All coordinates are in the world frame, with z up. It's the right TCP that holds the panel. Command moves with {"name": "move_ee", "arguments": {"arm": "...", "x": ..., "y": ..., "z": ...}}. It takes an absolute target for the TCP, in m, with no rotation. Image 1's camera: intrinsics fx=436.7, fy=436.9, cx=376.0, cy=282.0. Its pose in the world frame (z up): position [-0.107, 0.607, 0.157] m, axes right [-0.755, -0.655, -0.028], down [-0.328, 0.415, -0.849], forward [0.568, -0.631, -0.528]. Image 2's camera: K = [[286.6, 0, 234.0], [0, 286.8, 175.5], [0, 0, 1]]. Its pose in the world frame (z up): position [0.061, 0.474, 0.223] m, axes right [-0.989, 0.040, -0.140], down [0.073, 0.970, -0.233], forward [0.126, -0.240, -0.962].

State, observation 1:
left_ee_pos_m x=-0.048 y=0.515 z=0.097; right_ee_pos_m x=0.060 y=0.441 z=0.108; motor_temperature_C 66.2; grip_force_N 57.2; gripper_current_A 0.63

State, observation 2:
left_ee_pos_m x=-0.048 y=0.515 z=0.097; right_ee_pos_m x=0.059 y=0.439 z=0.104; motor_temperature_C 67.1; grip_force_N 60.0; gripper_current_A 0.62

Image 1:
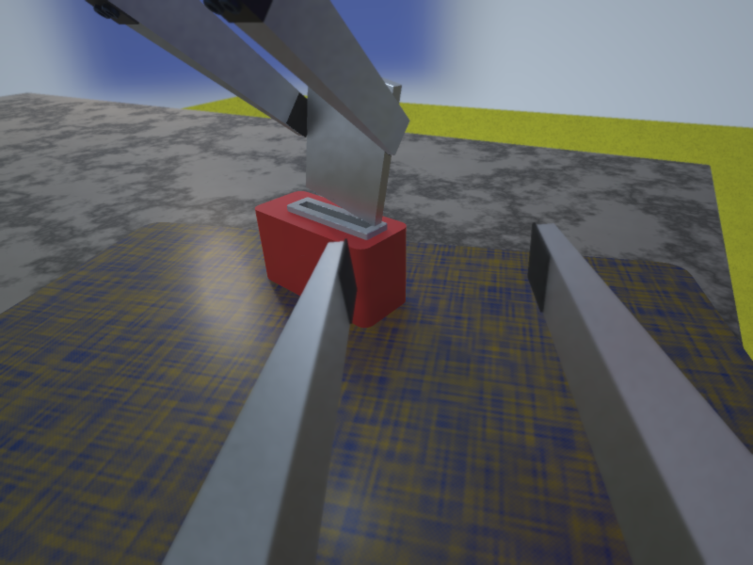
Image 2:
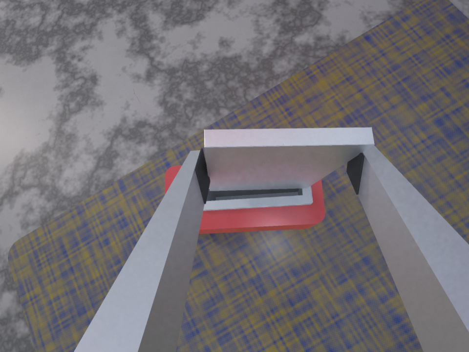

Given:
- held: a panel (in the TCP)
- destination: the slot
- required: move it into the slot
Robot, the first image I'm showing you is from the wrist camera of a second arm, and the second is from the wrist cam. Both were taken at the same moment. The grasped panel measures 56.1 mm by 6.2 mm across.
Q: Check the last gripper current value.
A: 0.62 A
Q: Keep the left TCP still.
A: {"name": "move_ee", "arguments": {"arm": "left", "x": -0.048, "y": 0.515, "z": 0.097}}
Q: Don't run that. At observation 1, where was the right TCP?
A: x=0.060 y=0.441 z=0.108
